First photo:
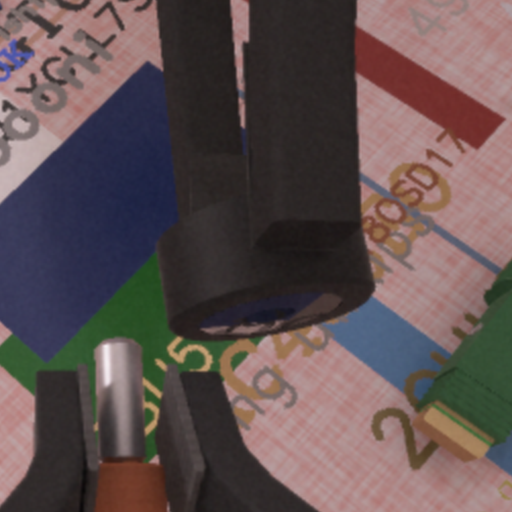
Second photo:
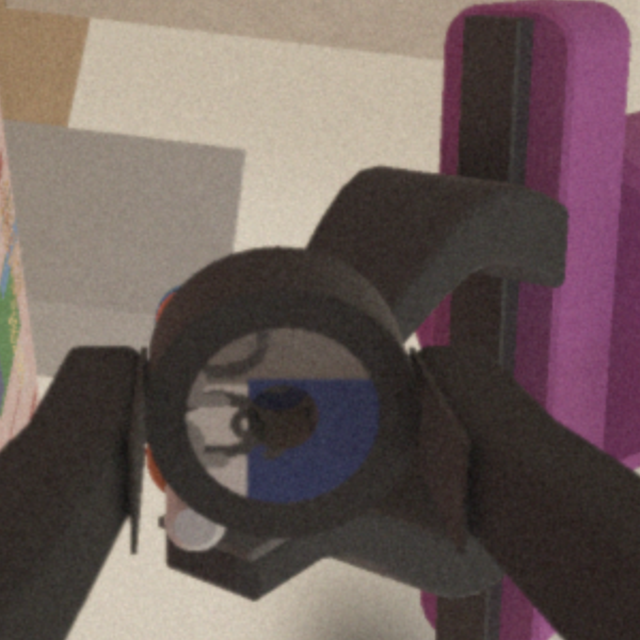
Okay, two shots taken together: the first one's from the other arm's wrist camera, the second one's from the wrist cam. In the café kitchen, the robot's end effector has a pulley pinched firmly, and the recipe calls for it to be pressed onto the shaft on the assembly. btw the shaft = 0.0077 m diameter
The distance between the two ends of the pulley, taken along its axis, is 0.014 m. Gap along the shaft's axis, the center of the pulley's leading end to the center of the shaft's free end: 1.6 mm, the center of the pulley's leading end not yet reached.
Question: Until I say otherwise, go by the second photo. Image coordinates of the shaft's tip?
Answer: (195, 526)
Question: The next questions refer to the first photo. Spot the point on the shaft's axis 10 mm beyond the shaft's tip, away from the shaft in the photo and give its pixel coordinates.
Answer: (115, 285)
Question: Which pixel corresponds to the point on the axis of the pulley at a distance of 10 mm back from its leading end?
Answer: (257, 255)
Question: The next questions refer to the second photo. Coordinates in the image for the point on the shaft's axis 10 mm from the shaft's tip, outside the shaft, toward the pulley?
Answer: (195, 565)
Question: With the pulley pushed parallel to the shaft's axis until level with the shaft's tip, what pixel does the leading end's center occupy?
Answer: (273, 358)
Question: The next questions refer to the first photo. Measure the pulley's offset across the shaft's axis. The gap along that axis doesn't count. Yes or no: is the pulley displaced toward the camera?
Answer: Yes
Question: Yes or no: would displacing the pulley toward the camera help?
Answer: No
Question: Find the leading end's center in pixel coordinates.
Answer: (268, 315)
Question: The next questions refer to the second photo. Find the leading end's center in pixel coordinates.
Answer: (274, 362)
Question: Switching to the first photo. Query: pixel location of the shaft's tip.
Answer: (117, 341)
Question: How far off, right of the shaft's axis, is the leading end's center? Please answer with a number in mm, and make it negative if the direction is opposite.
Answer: +23.8
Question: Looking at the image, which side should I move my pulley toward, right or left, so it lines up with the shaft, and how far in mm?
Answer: Left, 23.8 mm
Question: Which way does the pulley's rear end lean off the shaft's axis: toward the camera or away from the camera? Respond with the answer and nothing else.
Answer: toward
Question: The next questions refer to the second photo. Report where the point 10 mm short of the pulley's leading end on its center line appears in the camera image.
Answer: (280, 400)
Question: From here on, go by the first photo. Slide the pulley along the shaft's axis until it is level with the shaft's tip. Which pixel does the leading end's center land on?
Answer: (269, 325)
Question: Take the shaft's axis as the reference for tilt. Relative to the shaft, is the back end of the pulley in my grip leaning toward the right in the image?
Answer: No
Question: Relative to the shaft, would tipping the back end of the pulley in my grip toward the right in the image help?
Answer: Yes
